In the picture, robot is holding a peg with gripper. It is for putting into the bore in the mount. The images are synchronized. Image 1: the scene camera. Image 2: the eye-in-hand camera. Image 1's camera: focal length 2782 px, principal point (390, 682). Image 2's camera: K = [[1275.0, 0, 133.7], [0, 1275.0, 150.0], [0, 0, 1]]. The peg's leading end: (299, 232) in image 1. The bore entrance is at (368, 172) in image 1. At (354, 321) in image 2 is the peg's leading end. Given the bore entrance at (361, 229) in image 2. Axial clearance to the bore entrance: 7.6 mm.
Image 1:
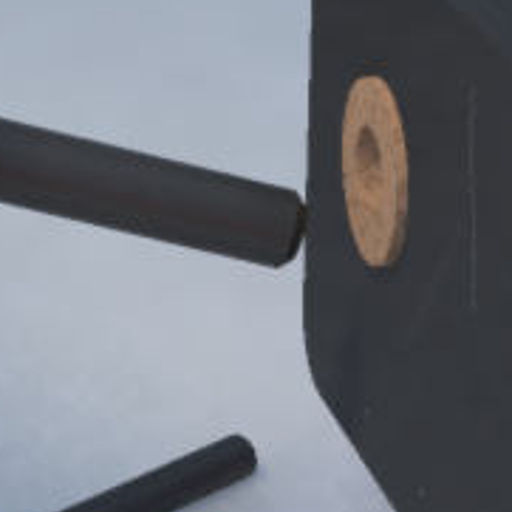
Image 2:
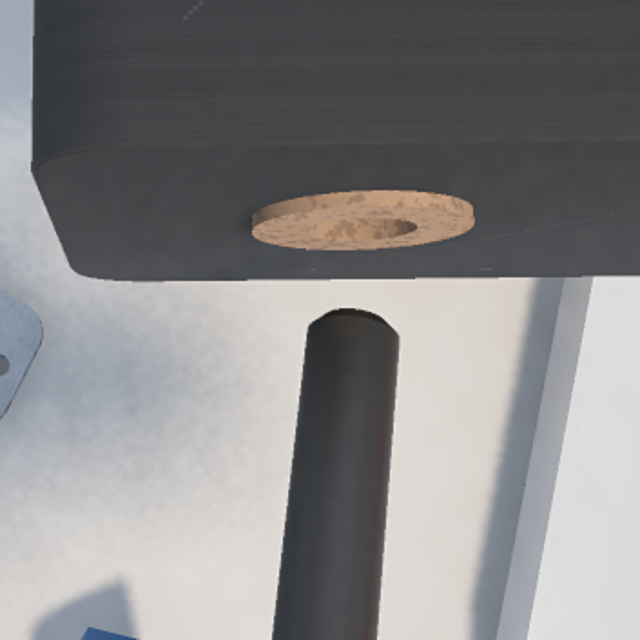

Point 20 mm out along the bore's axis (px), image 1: (187, 184)
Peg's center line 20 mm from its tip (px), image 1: (119, 189)
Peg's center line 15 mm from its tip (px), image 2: (339, 475)
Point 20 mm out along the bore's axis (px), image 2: (373, 453)
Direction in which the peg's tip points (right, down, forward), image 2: [0.17, -0.86, 0.49]
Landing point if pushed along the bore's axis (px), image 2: (350, 242)
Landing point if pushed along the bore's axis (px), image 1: (365, 227)

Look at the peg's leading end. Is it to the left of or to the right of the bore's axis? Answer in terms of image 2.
Left

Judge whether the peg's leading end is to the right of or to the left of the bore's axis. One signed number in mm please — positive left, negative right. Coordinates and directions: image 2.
+1.1

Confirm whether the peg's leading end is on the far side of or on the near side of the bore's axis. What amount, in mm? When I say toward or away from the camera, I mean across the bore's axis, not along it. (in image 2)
6.3 mm to the far side

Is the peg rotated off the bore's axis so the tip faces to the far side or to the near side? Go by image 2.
Far side

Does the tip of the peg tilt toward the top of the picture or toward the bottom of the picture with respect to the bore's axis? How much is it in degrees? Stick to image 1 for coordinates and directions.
17° down

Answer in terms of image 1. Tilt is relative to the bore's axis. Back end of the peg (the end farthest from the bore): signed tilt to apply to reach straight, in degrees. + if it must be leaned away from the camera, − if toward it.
-4°

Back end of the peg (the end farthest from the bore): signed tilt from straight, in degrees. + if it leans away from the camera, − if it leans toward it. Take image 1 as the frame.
4°
